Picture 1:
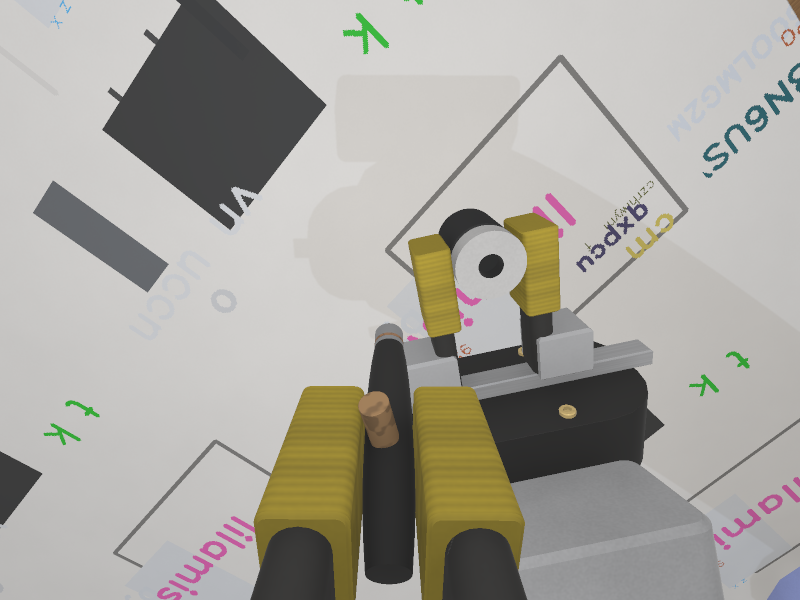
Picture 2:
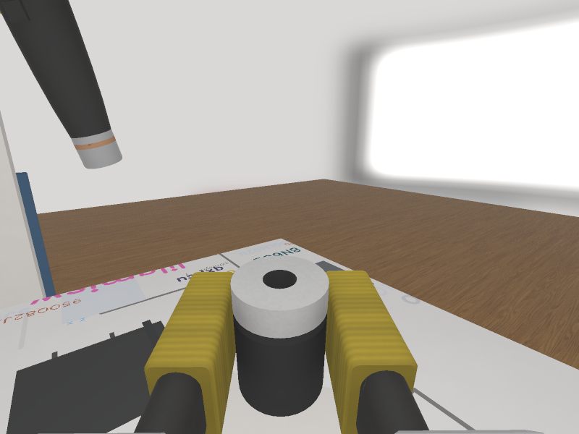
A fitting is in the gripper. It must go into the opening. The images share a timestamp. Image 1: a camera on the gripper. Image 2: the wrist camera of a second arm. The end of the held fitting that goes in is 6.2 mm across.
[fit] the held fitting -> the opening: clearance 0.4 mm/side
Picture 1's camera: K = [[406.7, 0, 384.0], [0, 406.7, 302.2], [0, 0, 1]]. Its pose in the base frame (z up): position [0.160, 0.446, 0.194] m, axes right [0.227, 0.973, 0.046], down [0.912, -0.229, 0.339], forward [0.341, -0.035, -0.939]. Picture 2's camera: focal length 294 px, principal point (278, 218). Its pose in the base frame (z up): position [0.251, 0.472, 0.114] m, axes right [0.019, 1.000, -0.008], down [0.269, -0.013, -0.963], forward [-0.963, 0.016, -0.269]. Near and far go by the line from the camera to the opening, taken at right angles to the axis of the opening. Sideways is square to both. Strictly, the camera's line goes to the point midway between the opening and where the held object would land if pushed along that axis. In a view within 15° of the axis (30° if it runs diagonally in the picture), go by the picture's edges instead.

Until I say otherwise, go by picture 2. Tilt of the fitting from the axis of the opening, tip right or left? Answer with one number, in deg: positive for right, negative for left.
9
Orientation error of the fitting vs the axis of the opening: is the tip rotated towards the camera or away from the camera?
away
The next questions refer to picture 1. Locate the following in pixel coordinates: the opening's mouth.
(491, 266)
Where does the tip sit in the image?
(389, 333)
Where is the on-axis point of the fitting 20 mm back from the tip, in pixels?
(388, 403)
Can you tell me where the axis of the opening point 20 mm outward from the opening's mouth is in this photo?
(517, 296)
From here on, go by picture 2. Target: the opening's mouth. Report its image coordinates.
(279, 278)
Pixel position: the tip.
(104, 162)
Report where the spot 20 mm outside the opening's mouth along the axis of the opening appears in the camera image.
(278, 184)
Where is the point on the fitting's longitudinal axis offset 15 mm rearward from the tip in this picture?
(62, 68)
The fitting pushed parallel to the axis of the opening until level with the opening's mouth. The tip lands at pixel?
(130, 280)
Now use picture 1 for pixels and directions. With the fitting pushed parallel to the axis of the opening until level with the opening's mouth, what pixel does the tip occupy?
(382, 290)
